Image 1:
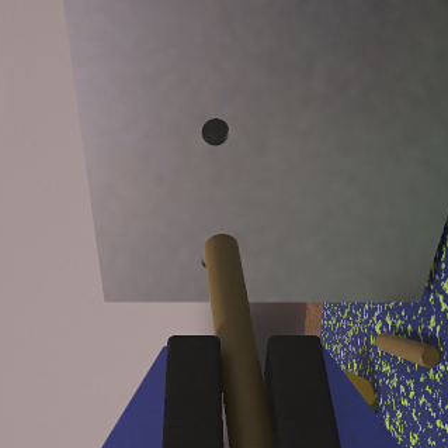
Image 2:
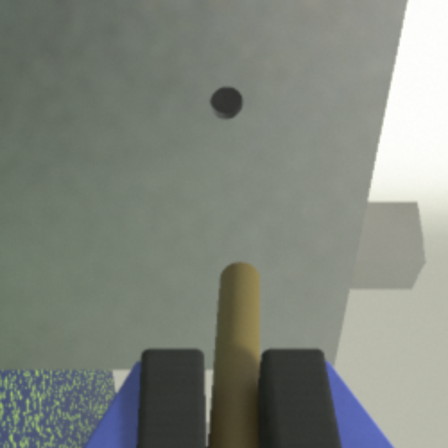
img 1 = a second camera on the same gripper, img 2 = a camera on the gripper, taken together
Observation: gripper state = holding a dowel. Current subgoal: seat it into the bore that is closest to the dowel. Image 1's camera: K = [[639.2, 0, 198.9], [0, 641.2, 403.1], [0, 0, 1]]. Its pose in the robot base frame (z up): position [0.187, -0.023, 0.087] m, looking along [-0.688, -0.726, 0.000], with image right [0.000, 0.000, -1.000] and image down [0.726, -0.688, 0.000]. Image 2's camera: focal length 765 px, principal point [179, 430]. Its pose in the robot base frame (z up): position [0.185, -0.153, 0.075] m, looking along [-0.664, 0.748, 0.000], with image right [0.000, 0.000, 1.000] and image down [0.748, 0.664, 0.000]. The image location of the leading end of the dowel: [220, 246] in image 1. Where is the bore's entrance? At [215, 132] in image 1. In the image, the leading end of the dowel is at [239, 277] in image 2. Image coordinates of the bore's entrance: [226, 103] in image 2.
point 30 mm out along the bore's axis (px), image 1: [218, 201]
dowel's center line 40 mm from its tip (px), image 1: [250, 438]
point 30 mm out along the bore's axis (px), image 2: [234, 185]
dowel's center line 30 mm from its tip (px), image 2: [234, 413]
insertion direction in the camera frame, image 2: [0.00, -0.74, 0.68]
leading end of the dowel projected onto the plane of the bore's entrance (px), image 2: [225, 120]
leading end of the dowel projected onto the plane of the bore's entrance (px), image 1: [215, 117]
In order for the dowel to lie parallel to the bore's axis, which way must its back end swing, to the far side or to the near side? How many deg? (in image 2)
far side, 4°
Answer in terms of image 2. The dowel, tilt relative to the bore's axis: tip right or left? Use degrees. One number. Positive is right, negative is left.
+4
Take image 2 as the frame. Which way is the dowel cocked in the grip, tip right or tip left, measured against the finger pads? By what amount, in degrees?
right, 5°
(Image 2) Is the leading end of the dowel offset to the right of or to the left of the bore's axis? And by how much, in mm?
left, 0.4 mm
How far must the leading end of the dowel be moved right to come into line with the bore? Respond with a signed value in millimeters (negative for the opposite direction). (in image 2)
+0.4
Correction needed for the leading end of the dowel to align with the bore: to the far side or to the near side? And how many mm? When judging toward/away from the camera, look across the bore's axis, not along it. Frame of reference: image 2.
near side, 3.3 mm
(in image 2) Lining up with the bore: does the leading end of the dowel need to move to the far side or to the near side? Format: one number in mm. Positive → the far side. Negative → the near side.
-3.3
